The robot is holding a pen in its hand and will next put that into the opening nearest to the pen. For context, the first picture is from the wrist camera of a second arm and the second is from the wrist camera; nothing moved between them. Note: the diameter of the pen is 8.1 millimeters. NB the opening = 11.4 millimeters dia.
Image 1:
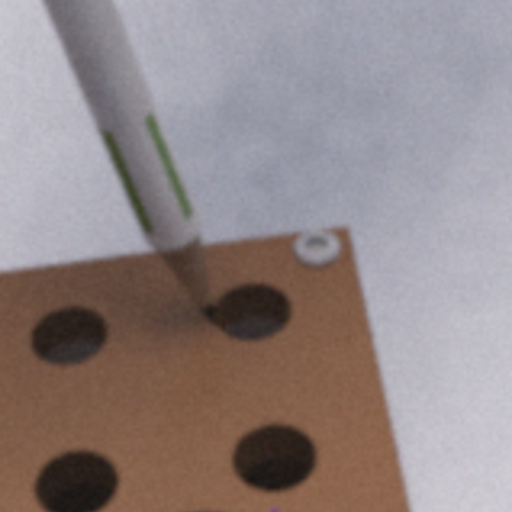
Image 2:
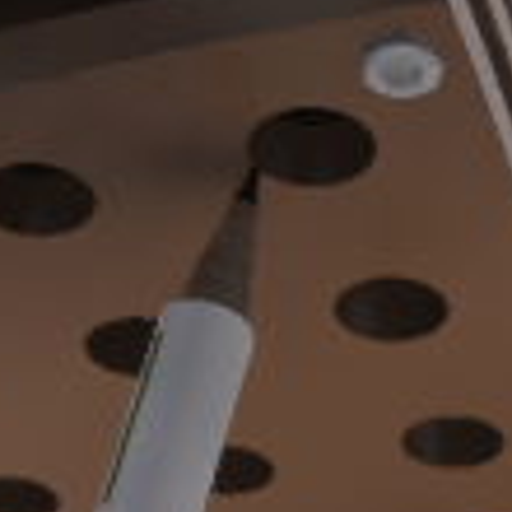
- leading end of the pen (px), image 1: (213, 323)
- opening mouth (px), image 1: (252, 311)
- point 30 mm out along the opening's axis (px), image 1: (236, 154)
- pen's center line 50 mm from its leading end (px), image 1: (93, 37)
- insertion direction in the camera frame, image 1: [0.00, 0.67, 0.74]
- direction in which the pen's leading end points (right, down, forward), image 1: [0.21, 0.70, 0.69]
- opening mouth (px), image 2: (311, 147)
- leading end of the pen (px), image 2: (255, 171)
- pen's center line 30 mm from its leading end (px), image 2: (171, 443)
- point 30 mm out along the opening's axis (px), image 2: (314, 438)
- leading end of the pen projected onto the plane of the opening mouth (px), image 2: (255, 169)
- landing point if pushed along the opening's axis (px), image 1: (213, 324)

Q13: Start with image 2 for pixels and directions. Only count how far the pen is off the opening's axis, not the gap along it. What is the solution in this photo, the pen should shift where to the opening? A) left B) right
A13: B

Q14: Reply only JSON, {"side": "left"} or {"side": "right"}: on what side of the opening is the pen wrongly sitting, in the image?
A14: {"side": "left"}

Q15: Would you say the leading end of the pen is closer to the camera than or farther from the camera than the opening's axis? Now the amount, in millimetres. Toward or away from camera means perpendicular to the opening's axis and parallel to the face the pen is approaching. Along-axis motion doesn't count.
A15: farther, 3.2 mm

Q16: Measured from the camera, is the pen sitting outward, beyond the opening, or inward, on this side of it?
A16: Outward

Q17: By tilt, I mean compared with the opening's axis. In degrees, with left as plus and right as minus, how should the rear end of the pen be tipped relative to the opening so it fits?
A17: -13°

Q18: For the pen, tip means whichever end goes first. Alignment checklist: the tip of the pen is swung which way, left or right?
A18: right
